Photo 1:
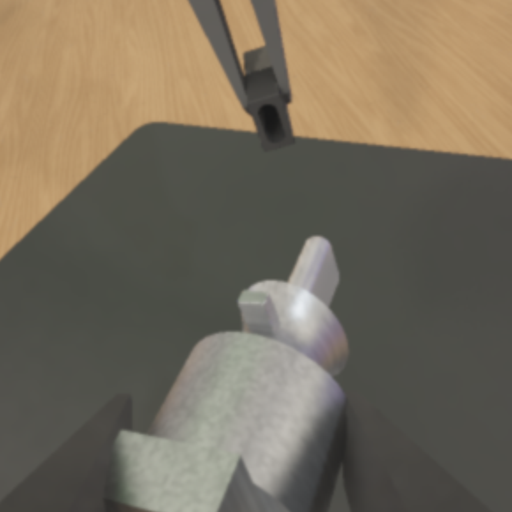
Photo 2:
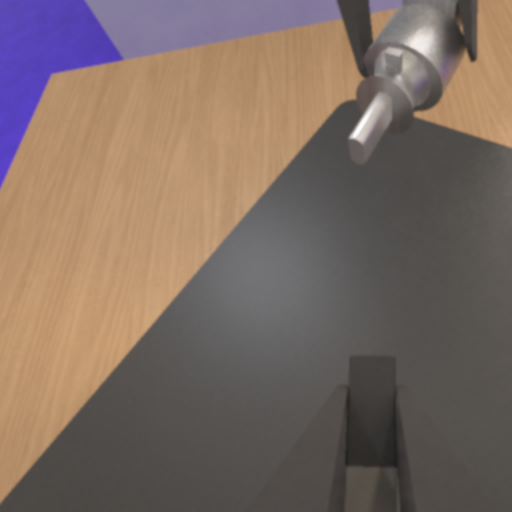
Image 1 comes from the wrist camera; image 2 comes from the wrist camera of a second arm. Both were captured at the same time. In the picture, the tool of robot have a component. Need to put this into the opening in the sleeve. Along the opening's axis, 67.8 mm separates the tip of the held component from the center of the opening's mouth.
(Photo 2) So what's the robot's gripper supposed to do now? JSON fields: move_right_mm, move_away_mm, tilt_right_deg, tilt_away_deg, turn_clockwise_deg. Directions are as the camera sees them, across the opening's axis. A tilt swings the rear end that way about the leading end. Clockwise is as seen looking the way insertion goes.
{"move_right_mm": 6.7, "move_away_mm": -1.2, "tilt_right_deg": -25, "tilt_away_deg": 3, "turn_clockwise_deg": -1}
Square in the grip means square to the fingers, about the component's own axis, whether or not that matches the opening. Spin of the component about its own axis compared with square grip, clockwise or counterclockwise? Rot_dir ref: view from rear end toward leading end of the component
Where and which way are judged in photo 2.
counterclockwise
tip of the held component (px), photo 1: [323, 259]
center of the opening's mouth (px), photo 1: [271, 123]
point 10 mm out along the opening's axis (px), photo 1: [274, 139]
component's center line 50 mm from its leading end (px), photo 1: [238, 465]
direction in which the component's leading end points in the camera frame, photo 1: [0.37, -0.52, 0.77]
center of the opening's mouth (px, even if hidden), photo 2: [373, 366]
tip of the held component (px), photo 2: [356, 151]
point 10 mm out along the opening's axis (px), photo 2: [374, 326]
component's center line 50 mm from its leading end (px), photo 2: [417, 54]
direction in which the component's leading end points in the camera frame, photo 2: [-0.44, 0.77, -0.47]
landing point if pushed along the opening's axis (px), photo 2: [346, 366]
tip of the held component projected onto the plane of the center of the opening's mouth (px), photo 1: [292, 120]
